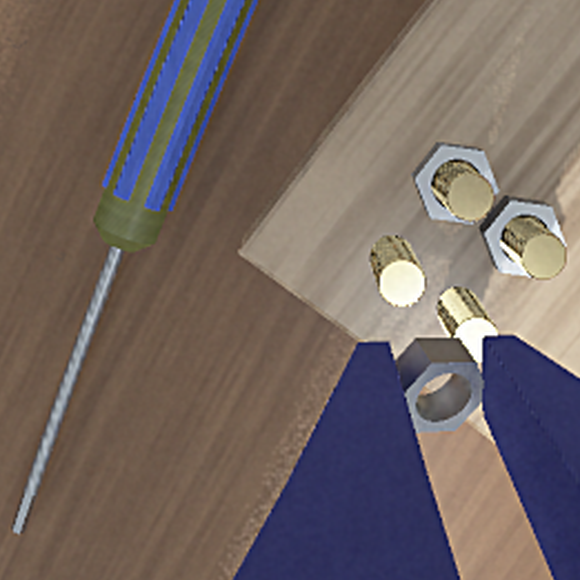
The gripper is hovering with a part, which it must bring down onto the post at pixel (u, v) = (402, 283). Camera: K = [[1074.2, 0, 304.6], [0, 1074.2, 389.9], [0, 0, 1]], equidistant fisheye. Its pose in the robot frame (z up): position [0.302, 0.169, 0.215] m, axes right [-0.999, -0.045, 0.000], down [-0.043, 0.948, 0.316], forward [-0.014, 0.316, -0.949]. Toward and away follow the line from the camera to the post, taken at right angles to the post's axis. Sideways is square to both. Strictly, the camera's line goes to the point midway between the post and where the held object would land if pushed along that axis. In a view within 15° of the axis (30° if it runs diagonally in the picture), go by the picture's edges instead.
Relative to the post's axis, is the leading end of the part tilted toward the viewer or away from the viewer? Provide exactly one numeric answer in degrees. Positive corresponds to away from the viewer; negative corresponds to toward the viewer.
-24
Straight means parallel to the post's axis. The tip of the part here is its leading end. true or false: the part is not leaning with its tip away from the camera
true
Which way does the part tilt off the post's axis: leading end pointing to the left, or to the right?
Left
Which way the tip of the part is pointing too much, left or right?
It points too much to the left.
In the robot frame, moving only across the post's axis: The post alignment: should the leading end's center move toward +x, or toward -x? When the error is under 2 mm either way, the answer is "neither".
+x
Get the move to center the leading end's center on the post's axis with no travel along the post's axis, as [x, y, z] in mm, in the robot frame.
[3.6, -10.9, 0.0]
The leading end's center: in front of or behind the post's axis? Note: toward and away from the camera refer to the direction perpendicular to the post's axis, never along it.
Behind
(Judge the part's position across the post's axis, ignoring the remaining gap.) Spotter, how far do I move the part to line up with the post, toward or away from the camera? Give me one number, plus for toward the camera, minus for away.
+11.4 mm
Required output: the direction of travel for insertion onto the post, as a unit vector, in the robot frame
[0.00, 0.00, -1.00]
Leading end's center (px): [427, 371]
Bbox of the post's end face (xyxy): [378, 259, 425, 306]
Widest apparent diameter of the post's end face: 48 px
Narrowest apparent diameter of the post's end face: 46 px
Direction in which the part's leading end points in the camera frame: [-0.28, -0.60, 0.75]
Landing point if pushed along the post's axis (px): [419, 349]
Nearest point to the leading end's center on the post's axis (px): [408, 300]
